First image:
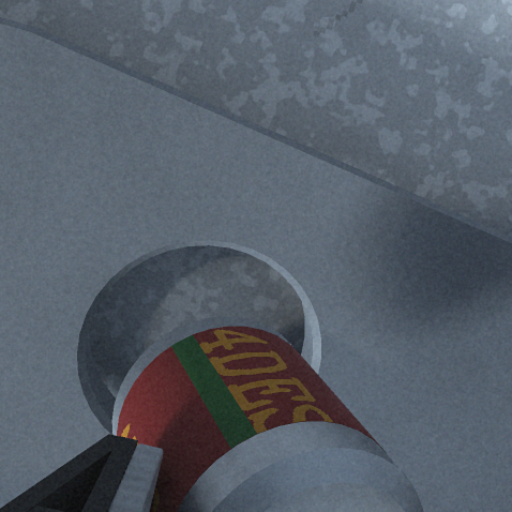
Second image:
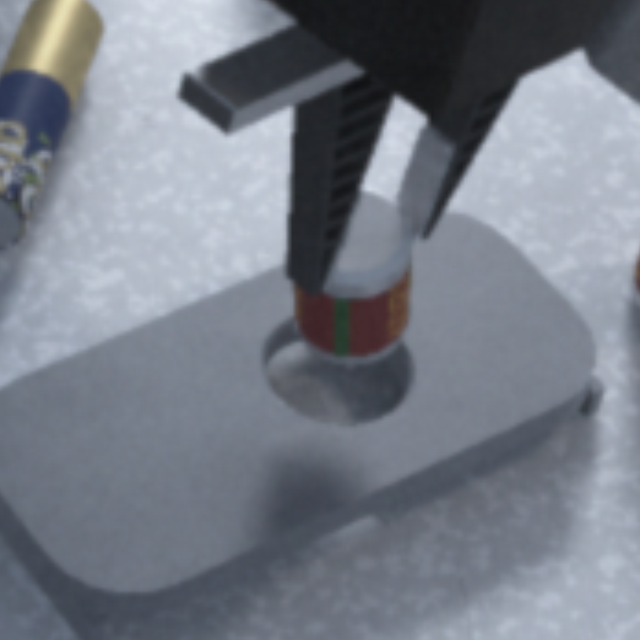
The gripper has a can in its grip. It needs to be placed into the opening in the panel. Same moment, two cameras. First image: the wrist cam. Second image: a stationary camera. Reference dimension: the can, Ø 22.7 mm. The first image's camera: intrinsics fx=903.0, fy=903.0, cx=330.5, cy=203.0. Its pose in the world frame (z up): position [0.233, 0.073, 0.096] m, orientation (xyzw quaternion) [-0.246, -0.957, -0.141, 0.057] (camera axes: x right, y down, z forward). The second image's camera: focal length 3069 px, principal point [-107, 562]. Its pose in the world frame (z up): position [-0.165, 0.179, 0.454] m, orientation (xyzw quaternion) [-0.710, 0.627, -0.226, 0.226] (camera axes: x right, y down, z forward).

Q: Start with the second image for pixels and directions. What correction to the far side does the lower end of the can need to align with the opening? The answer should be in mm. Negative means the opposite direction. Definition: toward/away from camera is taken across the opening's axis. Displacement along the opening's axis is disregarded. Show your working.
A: The second image: leading end at [351, 321], opening at [338, 367]
The first image: leading end at [208, 401], opening at [202, 356]
Let g be the gap along the axis, d the offset away from the second image's camera, and s the offset to the right in the second image
s ≈ 0.5 mm
In the second image it looks 9.4 mm out along the axis: 0.67 g + 0.74 d = 9.4
In the first image it looks 0.2 mm across the axis (right is positive): -0.96 d - 0.27 s = 0.2
Solving: g = 14.4 mm, d = -0.3 mm
Final answer: 0.3

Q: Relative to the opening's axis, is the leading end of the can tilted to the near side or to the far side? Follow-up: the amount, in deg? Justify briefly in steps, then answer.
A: If it were straight, the can would be seen about 43° from end-on
It's seen about 32° from end-on
Its rear end leans 43 - 32 = 11° to the near side, so its leading end points to the far side
Final answer: far side, 11°

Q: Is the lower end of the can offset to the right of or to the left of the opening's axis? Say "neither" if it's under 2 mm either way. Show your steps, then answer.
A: Leading end at [351, 321], opening at [338, 367]
Gap along the axis ≈ 14.4 mm
Pushed straight in, it lands at [340, 368]
Its miss has a component of 2.7 px right
Scale that way ≈ 4.97 px/mm
Offset = 2.7 / 4.97 = 0.5 mm
Final answer: neither
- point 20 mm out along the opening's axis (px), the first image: [210, 430]
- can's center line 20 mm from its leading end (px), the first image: [266, 498]
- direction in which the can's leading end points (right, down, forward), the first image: [-0.39, -0.27, 0.88]
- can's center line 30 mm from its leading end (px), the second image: [352, 237]
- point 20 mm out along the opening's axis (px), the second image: [353, 300]
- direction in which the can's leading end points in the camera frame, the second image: [0.12, 0.46, 0.88]
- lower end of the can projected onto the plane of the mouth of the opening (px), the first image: [203, 351]
